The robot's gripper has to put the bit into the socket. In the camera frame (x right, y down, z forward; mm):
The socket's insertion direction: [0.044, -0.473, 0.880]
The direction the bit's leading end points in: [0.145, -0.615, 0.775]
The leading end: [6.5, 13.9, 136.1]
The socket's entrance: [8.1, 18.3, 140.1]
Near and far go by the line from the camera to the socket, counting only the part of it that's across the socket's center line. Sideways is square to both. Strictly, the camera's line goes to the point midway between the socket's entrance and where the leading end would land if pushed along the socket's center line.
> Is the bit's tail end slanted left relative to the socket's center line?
Yes

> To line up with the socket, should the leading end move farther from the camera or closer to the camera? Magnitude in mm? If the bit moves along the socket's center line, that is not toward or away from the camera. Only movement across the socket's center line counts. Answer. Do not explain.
Farther, 5.8 mm

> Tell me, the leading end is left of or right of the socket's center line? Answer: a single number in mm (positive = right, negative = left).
-1.3

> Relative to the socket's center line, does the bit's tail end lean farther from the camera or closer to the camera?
Farther
